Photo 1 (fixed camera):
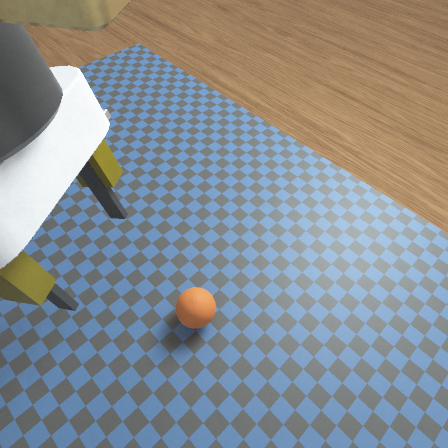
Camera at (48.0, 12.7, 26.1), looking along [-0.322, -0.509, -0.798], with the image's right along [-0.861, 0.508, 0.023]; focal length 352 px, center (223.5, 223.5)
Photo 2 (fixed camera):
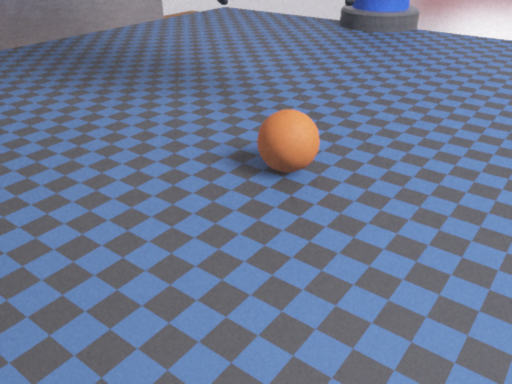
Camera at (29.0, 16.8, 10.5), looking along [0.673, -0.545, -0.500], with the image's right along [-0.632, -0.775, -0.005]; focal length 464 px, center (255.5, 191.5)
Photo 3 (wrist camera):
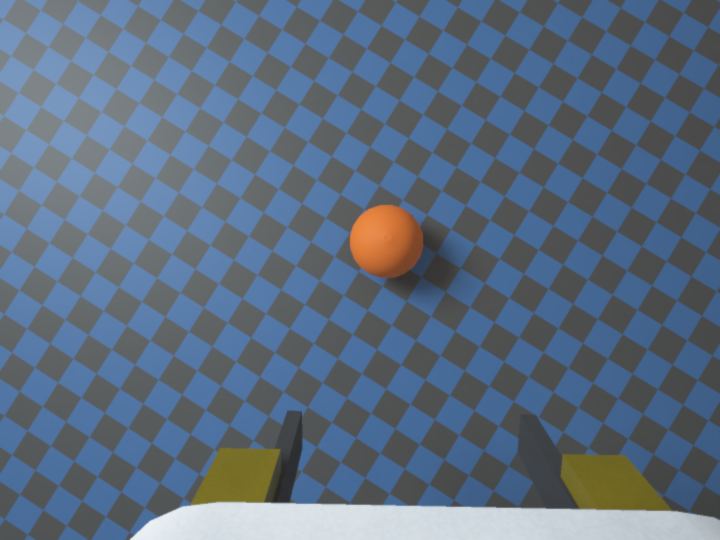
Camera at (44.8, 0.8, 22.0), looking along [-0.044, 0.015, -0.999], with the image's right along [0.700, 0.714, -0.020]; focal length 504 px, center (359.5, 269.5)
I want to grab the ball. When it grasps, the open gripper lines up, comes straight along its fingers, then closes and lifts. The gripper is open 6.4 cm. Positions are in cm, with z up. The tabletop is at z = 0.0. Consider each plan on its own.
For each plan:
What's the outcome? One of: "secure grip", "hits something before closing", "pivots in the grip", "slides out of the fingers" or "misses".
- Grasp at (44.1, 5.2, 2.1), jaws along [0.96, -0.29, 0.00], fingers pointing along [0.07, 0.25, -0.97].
misses
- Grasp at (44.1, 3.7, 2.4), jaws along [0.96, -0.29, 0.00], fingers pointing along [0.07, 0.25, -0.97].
slides out of the fingers
